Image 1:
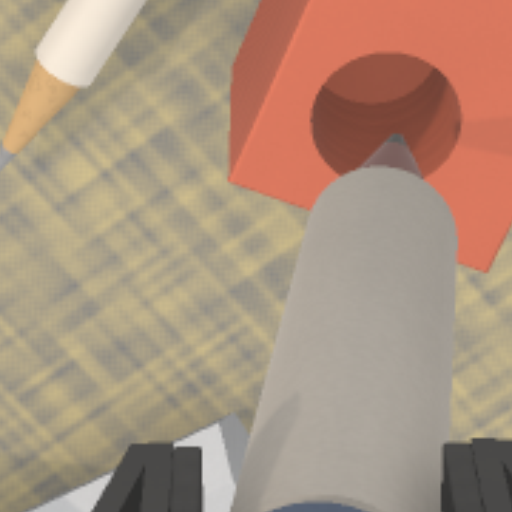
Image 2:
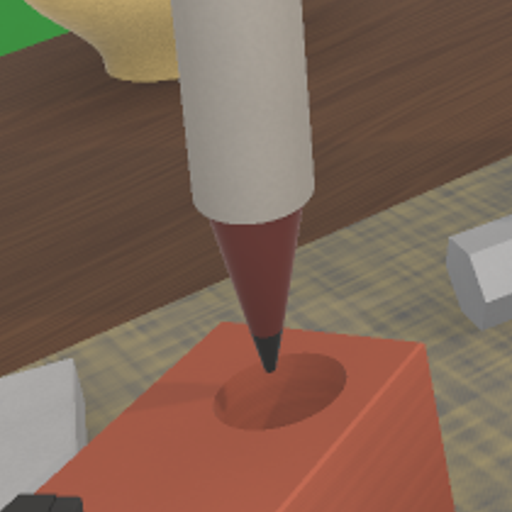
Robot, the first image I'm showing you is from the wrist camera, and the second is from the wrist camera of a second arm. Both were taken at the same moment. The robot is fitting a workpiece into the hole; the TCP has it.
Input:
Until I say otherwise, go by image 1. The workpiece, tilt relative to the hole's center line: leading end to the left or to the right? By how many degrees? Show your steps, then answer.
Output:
Leading end at [396, 139]
50 mm back along its center line: [370, 308]
If it were straight, that would be at [436, 366]
The difference has a component of 55.0 px to the left
At about 9.68 px/mm, that's 55.0 / 9.68 = 5.7 mm
Its rear end leans asin(5.7 / 50) = 7° that way, so its leading end points to the right
Answer: right, 7°

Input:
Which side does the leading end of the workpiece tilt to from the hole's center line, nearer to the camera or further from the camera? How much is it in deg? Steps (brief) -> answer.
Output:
If it were straight, the workpiece would be seen about 28° from end-on
It's seen about 20° from end-on
Its rear end leans 28 - 20 = 8° nearer to the camera, so its leading end points further from the camera
Answer: further, 8°

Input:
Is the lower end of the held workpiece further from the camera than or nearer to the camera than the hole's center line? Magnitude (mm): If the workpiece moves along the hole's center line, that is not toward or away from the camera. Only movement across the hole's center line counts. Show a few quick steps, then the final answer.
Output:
Image 1: leading end at [396, 139], hole at [386, 121]
Image 2: leading end at [270, 369], hole at [280, 389]
Let g be the gap along the axis, d the offset away from image 1's camera, and s the offset to the right in image 1
s ≈ 1.0 mm
In image 1 it looks 2.6 mm out along the axis: 0.46 g + 0.89 d = 2.6
In image 2 it looks 3.4 mm out along the axis: 0.86 g + 0.5 d + 0.06 s = 3.4
Solving: g = 3.1 mm, d = 1.3 mm
Answer: further, 1.3 mm
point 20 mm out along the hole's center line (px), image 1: [398, 196]
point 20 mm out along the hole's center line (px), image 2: [255, 273]
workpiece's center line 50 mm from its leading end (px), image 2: [244, 82]
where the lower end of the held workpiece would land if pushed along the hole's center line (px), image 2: [274, 386]
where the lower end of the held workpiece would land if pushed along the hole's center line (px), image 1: [394, 128]
